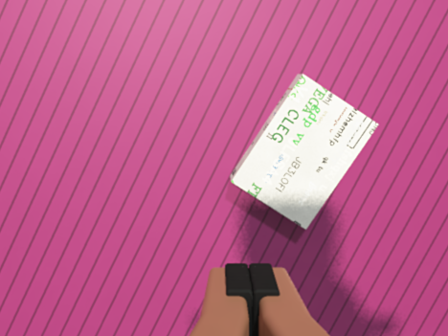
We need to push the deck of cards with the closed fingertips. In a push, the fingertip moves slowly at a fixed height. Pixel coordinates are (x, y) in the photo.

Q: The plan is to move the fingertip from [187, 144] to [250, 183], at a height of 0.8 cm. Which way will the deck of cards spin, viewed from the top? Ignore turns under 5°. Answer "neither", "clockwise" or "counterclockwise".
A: counterclockwise
